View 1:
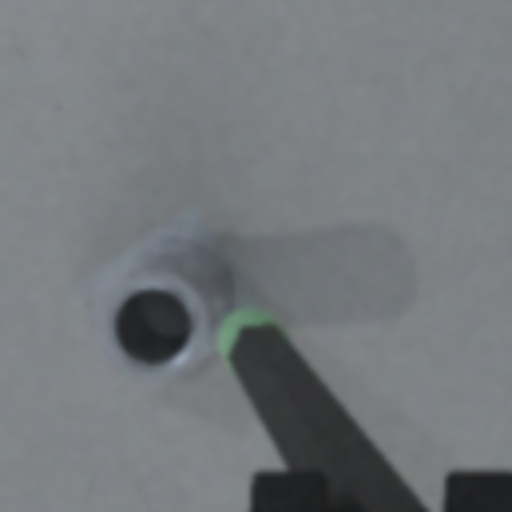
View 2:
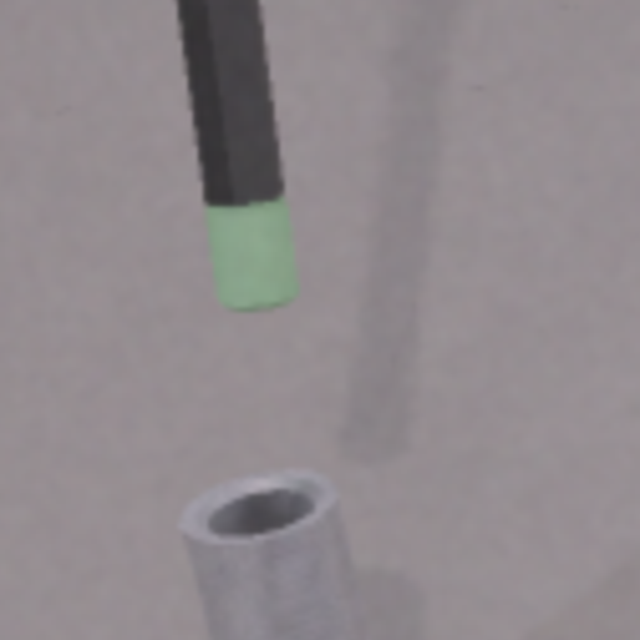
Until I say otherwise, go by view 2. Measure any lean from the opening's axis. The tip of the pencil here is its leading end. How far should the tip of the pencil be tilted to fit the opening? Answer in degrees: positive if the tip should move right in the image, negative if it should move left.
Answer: +5°
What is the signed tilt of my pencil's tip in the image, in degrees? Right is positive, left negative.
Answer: -5°
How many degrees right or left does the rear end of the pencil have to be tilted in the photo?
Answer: 5° left.
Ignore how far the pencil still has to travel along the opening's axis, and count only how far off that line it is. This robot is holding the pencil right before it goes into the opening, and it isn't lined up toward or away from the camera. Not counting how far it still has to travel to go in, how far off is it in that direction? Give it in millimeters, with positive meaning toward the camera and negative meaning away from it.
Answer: -17.5 mm
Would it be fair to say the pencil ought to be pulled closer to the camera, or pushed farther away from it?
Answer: pulled
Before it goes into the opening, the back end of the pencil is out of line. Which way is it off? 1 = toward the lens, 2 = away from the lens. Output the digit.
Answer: 2
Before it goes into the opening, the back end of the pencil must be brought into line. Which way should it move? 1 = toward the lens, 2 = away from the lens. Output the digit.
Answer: 1
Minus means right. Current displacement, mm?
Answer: -6.0 mm
